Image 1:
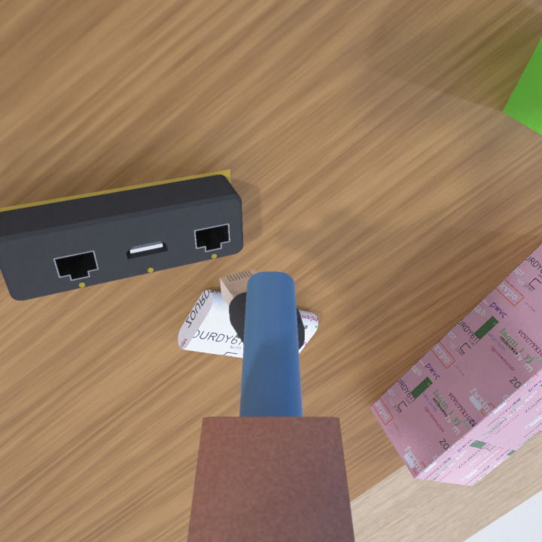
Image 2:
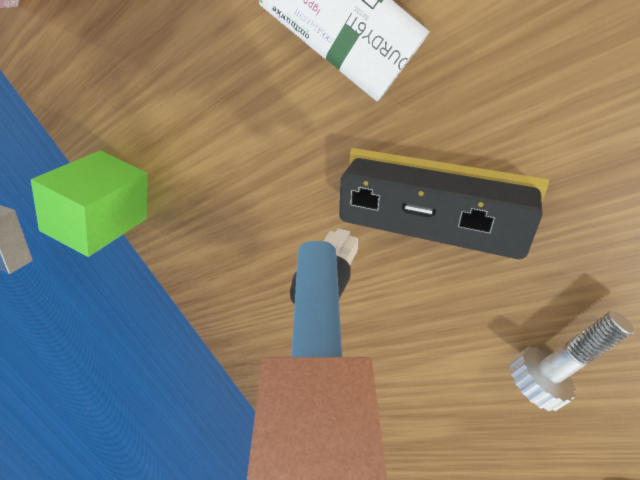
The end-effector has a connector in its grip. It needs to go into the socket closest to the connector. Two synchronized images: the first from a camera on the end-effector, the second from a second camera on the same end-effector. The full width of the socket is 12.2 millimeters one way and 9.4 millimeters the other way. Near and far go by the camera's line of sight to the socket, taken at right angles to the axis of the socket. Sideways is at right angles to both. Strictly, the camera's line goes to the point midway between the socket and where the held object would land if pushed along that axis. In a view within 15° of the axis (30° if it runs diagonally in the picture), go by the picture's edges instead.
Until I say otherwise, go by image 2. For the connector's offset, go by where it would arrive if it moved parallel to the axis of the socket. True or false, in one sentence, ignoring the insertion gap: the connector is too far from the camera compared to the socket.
True, it is too far from the camera.

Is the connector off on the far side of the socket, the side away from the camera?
Yes

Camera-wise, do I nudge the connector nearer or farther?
nearer

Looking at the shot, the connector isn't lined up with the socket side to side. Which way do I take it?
Left

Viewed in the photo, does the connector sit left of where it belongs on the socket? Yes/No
No

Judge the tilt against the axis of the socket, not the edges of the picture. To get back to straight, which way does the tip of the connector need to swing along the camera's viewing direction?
Away from the camera

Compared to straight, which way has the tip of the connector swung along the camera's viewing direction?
Toward the camera

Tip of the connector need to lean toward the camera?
No
